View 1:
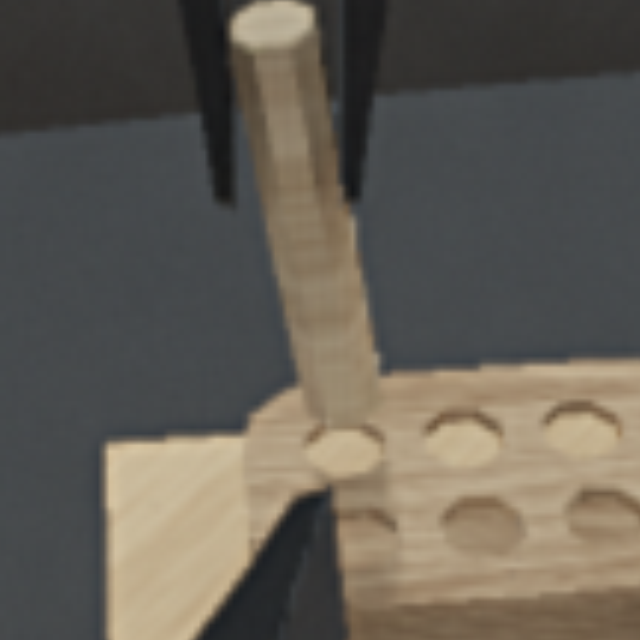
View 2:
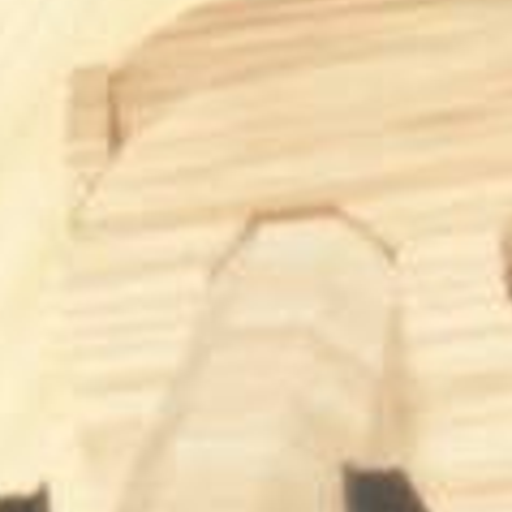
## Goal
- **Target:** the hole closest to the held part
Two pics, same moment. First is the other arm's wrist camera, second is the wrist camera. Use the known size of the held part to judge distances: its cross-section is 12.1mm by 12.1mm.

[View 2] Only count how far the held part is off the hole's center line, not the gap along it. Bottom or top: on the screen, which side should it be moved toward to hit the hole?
bottom
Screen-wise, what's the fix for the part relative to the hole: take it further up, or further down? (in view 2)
Take it further down on the screen.
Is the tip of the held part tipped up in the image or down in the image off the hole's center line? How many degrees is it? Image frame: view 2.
Up, 1°
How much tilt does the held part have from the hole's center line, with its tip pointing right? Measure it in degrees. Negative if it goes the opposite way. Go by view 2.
8
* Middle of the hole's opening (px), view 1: (345, 445)
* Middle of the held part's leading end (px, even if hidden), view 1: (344, 402)
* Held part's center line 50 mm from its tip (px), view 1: (296, 156)
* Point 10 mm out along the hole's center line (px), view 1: (345, 401)
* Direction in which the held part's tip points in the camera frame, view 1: [0.12, 0.72, 0.69]
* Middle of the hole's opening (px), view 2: (305, 297)
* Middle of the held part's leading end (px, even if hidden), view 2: (310, 309)
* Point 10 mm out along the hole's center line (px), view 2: (314, 335)
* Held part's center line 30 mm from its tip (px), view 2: (266, 450)
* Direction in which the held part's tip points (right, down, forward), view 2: [0.21, -0.27, 0.94]
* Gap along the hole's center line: 8.5 mm
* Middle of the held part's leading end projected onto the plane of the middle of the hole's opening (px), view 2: (302, 278)
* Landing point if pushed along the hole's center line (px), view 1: (344, 439)
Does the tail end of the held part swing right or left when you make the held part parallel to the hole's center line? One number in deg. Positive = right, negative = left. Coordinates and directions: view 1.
8
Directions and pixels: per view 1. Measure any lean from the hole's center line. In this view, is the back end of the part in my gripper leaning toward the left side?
Yes
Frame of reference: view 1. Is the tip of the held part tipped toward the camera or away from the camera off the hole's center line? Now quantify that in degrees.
Away, 1°
